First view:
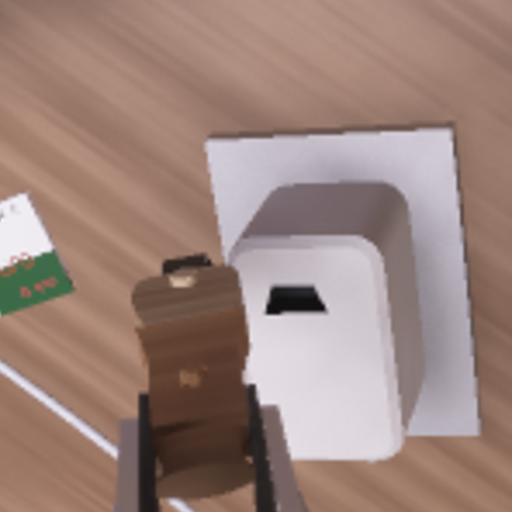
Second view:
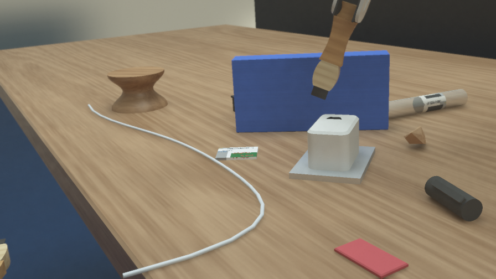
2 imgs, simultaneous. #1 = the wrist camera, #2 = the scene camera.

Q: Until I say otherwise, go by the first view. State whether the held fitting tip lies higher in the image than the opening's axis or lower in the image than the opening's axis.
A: Higher

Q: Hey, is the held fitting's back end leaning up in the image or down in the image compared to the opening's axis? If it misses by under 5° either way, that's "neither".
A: neither

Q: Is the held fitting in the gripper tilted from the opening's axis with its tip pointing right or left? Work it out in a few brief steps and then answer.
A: Tip at [186, 270]
50 mm back along its center line: [198, 404]
If it were straight, that would be at [80, 414]
The difference has a component of 113.3 px right
At about 6.71 px/mm, that's 113.3 / 6.71 = 16.9 mm
Its back end leans asin(16.9 / 50) = 20° that way, so its tip points left
Answer: Left

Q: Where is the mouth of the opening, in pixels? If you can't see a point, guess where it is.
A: [294, 299]

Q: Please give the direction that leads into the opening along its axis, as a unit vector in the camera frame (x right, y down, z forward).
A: [0.31, -0.39, 0.87]

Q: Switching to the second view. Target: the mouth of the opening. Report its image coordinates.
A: [334, 118]

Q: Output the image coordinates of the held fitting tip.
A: [318, 96]

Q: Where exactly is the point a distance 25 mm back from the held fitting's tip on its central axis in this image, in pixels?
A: [329, 65]

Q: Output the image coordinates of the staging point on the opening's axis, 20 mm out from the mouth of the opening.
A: [334, 91]

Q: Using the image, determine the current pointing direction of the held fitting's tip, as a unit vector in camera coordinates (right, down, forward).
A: [-0.27, 0.88, 0.40]

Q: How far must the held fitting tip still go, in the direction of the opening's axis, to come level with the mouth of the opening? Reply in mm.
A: 12.9 mm

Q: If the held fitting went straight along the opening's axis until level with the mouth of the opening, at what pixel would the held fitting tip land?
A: [319, 113]

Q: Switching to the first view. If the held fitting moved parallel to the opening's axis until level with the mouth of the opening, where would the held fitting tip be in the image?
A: [208, 240]

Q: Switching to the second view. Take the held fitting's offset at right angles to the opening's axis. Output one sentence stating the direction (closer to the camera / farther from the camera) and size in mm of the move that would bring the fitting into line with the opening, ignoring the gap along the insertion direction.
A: Move it 15.0 mm closer to the camera.

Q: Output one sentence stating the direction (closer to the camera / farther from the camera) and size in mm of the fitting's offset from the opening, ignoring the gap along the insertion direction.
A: The fitting is 15.0 mm farther from the camera.
